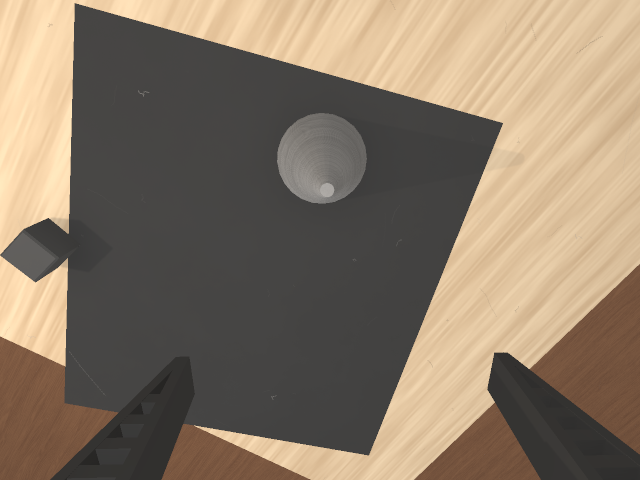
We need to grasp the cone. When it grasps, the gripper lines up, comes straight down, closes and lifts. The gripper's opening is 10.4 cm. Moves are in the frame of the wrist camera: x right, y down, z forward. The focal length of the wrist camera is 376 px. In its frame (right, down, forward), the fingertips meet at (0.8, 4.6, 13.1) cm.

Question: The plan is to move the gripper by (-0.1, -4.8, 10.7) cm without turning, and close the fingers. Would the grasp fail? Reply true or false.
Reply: true

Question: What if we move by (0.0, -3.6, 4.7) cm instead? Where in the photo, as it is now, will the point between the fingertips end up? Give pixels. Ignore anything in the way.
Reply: (336, 263)

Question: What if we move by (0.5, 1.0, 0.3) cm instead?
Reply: (357, 397)

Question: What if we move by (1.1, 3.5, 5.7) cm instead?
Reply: (357, 403)

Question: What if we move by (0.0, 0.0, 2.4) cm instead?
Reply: (339, 352)

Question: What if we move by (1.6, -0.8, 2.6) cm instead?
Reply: (377, 332)

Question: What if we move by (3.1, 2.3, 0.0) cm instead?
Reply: (431, 440)

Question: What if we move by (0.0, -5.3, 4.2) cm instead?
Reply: (337, 226)

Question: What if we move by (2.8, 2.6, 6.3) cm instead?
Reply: (390, 381)
